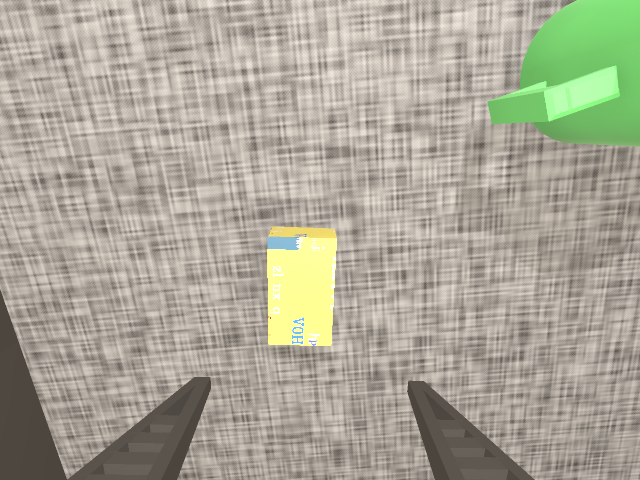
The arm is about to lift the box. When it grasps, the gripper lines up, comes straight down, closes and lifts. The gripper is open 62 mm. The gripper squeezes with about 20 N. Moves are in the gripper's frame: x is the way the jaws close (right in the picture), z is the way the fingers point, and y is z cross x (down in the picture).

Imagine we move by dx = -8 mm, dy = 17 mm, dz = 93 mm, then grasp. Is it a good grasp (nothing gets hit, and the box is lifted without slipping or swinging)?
No.
